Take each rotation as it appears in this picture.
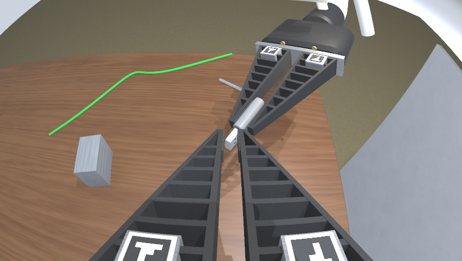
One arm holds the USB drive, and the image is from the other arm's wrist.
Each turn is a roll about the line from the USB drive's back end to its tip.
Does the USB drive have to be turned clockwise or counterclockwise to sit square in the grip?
Counterclockwise
